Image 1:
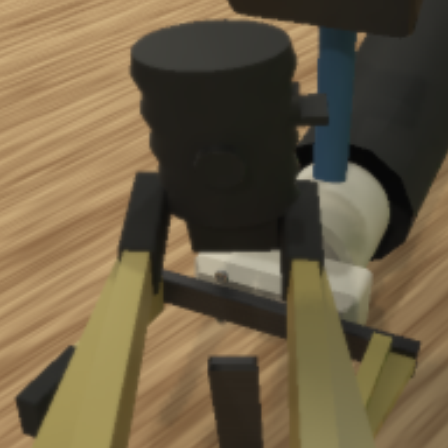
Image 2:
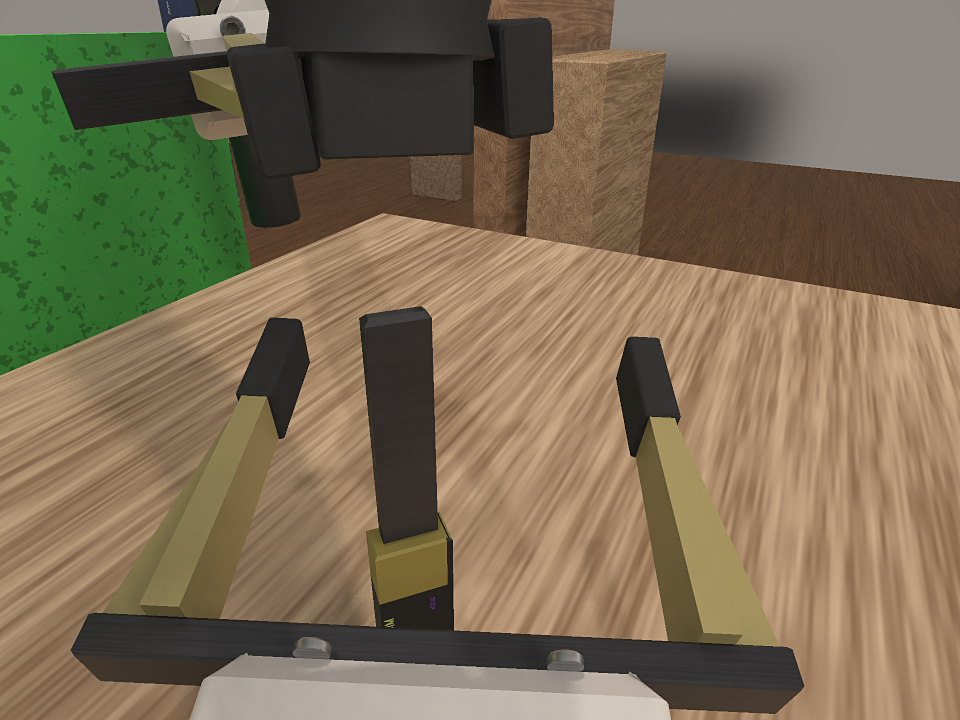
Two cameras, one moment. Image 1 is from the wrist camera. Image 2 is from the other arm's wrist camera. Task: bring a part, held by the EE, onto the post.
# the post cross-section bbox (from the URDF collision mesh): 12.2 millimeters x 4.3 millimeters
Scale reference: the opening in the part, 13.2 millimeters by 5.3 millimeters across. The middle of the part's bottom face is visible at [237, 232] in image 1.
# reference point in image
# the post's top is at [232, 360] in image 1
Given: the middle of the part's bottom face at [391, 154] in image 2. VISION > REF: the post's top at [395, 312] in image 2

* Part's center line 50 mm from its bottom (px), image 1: [210, 46]
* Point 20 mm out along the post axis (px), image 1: [226, 308]
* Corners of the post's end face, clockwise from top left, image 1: [212, 356], [253, 356], [252, 364], [211, 364]
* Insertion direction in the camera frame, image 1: [0.05, 0.74, 0.67]
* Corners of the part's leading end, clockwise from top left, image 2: [310, 153], [447, 149], [475, 154], [321, 159]
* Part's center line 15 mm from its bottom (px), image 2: [383, 27]
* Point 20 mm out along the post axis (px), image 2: [388, 200]
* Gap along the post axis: 29.9 mm
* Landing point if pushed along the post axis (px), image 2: [402, 349]
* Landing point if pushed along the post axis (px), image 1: [243, 314]

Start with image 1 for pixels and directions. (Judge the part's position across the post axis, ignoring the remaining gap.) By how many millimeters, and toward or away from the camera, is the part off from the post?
13.7 mm away from the camera.

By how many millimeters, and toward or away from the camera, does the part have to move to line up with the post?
13.7 mm toward the camera.

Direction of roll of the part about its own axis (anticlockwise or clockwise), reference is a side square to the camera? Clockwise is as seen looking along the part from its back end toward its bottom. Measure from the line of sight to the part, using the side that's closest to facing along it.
Clockwise

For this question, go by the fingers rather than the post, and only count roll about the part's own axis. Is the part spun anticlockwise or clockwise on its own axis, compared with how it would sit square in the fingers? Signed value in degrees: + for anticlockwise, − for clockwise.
0

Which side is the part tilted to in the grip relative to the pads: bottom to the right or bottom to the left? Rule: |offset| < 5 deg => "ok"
Right

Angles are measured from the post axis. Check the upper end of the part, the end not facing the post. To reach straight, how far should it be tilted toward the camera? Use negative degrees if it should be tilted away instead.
-7°

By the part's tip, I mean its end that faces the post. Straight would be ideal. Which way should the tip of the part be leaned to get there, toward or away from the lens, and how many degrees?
Toward the lens, 7°

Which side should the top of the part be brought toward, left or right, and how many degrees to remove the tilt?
Right, 2°

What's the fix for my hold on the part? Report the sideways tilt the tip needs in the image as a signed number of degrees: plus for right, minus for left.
-2°

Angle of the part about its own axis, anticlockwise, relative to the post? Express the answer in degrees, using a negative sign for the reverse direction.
0

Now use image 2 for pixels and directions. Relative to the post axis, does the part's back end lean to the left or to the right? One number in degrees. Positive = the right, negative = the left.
0

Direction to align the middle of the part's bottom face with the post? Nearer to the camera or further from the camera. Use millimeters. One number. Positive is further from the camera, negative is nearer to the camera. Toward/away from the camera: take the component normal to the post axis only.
14.2

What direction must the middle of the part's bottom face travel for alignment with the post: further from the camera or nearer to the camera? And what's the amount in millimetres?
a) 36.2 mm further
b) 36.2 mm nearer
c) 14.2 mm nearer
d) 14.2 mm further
d
